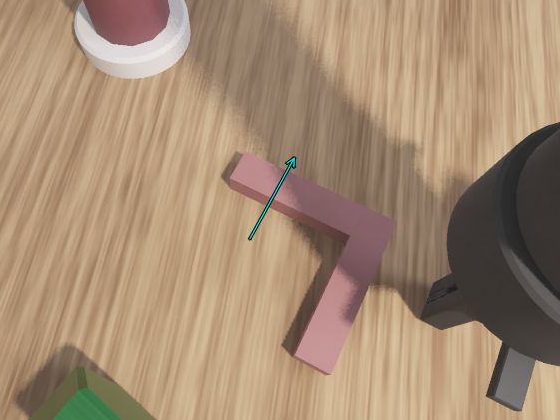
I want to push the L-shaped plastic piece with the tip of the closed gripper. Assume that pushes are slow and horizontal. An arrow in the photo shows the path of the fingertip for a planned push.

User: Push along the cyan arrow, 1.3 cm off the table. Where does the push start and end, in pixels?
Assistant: From (249, 238) to (294, 158)

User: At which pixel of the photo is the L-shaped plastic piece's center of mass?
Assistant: (321, 244)

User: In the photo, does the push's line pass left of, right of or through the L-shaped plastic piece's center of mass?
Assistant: Left of it

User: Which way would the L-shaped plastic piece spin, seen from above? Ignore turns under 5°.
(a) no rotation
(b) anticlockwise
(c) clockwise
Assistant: c
